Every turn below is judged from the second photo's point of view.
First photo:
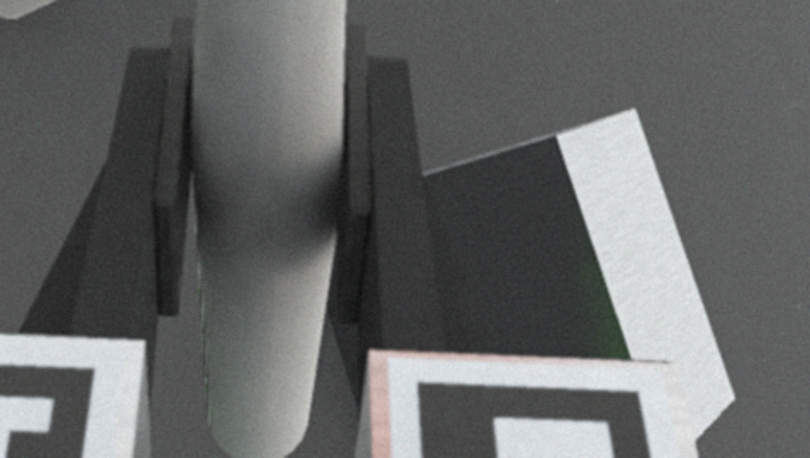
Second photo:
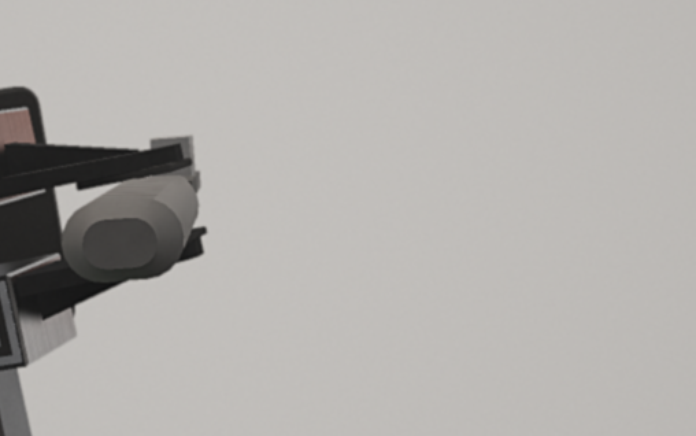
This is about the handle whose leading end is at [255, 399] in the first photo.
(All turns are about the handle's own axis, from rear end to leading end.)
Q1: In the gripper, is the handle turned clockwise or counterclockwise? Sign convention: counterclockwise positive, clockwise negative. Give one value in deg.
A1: -7.8

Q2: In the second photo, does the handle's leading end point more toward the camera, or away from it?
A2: Toward
